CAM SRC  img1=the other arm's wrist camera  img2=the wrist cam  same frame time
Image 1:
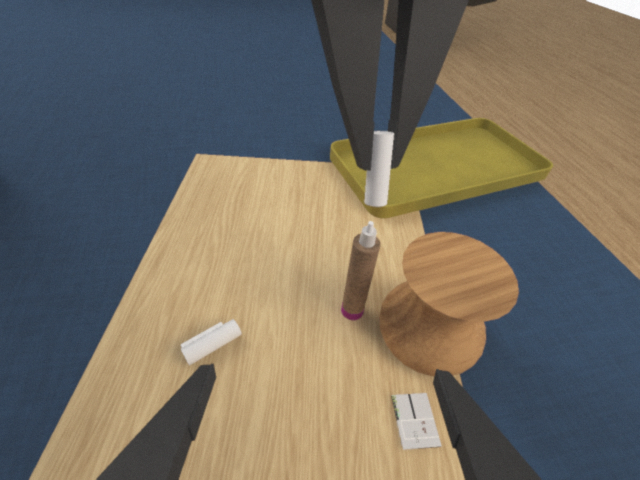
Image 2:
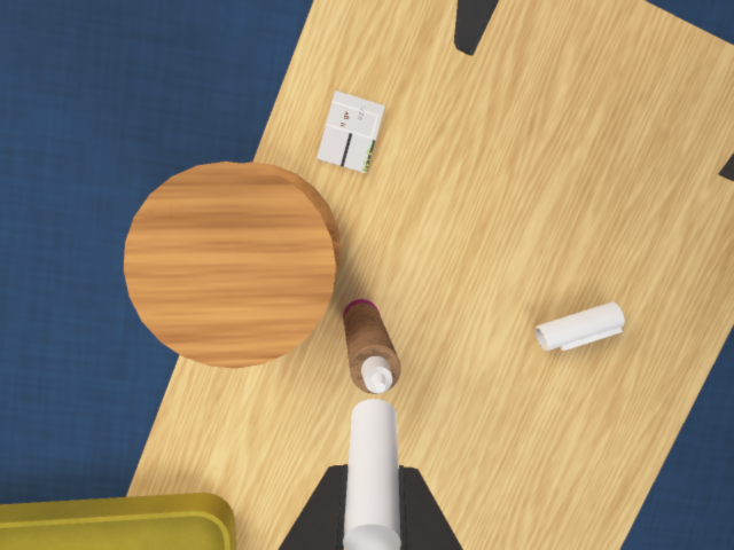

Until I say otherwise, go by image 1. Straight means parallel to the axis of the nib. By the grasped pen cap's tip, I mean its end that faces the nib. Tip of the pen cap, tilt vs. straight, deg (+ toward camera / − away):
20°
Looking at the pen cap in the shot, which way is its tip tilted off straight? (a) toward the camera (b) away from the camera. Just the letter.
a
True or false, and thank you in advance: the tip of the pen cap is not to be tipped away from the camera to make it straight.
False
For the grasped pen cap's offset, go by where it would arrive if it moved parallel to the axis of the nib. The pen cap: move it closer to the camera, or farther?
Closer
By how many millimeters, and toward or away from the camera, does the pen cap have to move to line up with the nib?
5.0 mm toward the camera.
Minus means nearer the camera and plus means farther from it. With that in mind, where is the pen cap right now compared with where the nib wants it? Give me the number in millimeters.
+5.0 mm
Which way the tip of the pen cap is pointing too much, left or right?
It points too much to the right.
